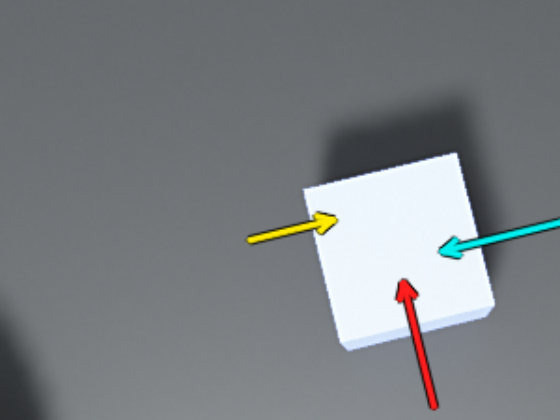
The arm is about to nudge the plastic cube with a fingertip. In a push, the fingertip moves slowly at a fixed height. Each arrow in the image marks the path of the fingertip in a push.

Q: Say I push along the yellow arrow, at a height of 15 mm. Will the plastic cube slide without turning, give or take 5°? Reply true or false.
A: false
